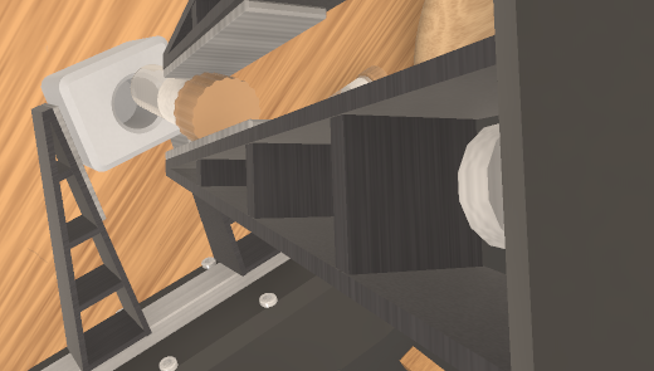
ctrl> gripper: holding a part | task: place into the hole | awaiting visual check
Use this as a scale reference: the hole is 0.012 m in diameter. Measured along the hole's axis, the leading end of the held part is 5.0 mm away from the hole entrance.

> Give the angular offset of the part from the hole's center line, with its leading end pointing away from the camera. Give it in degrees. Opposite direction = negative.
4
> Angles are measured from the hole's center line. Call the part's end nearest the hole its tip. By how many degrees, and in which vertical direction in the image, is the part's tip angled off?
7° up
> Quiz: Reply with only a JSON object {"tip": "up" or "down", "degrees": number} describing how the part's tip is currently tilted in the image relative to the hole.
{"tip": "up", "degrees": 7}
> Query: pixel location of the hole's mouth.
(139, 103)
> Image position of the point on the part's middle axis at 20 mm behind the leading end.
(186, 100)
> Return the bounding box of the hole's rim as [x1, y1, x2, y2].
[115, 76, 163, 129]
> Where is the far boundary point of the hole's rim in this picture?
(163, 104)
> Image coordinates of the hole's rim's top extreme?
(141, 76)
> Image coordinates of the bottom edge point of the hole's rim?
(138, 129)
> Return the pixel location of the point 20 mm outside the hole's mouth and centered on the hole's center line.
(179, 106)
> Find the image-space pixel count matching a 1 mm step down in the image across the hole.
4.4
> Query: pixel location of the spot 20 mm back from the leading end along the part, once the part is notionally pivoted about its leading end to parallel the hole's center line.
(194, 87)
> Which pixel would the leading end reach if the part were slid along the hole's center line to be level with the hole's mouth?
(141, 86)
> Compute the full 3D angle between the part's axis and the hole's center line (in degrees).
8
